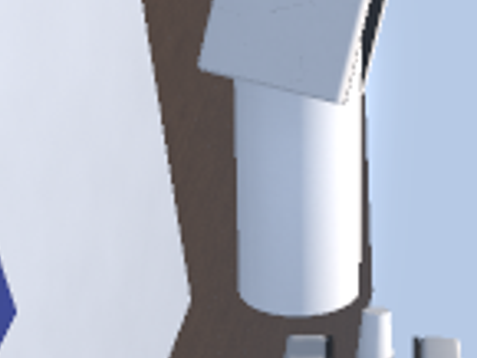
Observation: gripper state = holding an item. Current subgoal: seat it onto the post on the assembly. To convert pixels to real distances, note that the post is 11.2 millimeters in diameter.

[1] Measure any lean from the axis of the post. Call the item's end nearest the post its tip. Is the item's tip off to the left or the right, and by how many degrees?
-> The right, 2°
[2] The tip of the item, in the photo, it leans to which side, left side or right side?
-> right
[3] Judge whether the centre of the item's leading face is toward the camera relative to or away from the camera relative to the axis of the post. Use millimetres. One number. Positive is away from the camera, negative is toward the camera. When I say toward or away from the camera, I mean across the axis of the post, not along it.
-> 0.4
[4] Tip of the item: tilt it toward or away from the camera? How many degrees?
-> Toward, 9°
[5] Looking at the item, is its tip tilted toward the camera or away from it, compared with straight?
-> away
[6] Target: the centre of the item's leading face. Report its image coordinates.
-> (299, 290)
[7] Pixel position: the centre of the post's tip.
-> (376, 310)
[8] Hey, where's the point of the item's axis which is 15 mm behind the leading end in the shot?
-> (298, 179)
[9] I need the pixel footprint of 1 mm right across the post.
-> 7.9
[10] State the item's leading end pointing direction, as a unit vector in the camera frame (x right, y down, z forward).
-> [-0.01, 0.96, 0.29]
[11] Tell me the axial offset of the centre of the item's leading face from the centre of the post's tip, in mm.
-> 2.2
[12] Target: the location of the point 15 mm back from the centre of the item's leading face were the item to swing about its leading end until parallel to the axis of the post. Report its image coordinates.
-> (302, 174)
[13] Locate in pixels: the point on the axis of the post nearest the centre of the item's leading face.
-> (377, 293)
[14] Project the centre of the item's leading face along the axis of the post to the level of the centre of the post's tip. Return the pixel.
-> (298, 307)
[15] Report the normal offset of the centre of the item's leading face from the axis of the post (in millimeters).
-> 9.8
